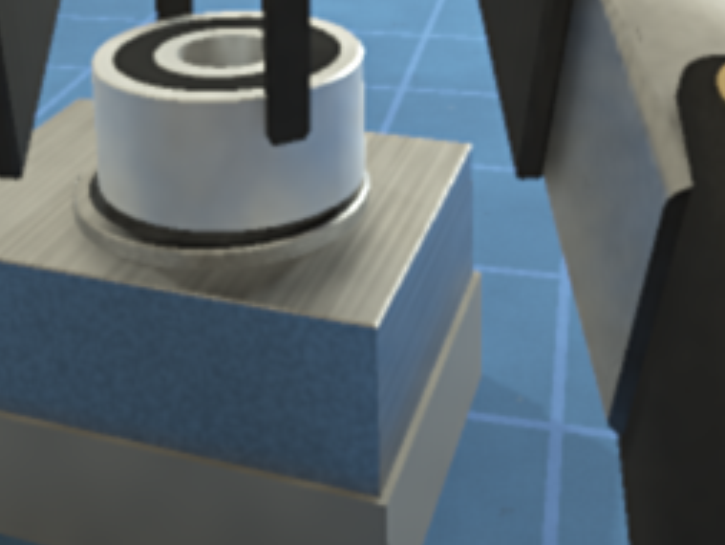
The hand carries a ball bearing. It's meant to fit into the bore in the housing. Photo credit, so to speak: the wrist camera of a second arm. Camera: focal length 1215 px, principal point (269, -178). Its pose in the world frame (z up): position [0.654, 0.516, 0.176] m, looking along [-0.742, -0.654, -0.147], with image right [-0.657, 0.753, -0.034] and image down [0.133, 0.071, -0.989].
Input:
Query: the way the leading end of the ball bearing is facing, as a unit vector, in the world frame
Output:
[0.00, 0.01, -1.00]
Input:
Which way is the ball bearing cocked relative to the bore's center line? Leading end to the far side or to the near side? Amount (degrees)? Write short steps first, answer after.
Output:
If it were straight, the ball bearing would be seen about 66° from end-on
It's seen about 66° from end-on
Its top leans 66 - 66 = 0°
So: 0°
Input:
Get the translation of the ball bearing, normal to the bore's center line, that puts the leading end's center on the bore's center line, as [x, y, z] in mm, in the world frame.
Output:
[-0.6, -3.3, 0.0]
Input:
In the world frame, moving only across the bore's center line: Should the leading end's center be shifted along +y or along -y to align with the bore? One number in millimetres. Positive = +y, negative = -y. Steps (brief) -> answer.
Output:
Move right ≈ -1.9 mm, along [-0.70, 0.72, 0.00]
Move to the far side ≈ 2.8 mm, along [-0.72, -0.70, 0.00]
y: -1.9 × 0.72 + 2.8 × -0.7 = -3.3 mm
So: -3.3
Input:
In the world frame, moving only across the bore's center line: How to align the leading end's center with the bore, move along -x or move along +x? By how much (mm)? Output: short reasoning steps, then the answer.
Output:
Move right ≈ -1.9 mm, along [-0.70, 0.72, 0.00]
Move to the far side ≈ 2.8 mm, along [-0.72, -0.70, 0.00]
x: -1.9 × -0.7 + 2.8 × -0.72 = -0.7 mm
So: -x, 0.7 mm
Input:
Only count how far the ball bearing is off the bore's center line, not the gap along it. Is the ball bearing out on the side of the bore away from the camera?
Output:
No
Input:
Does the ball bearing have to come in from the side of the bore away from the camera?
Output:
No
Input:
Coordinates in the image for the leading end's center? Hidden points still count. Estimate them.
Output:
(232, 168)
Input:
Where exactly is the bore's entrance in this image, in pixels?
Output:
(221, 178)
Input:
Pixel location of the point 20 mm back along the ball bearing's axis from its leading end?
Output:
(227, 51)
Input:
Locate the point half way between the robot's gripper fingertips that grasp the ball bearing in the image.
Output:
(226, 91)
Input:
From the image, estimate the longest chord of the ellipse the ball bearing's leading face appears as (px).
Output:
266 px
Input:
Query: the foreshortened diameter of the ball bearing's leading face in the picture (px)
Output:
112 px
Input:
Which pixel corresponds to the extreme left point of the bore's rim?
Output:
(89, 185)
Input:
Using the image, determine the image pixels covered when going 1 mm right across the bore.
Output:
6.0
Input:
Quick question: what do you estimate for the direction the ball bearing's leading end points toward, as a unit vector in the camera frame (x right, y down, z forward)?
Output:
[0.04, 0.99, 0.14]
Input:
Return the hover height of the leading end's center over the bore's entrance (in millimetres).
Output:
2.9 mm
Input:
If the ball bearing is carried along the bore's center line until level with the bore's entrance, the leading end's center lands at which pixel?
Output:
(233, 184)
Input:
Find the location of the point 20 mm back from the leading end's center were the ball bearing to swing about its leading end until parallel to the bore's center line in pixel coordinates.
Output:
(227, 51)
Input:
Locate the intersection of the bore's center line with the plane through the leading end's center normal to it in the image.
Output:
(220, 162)
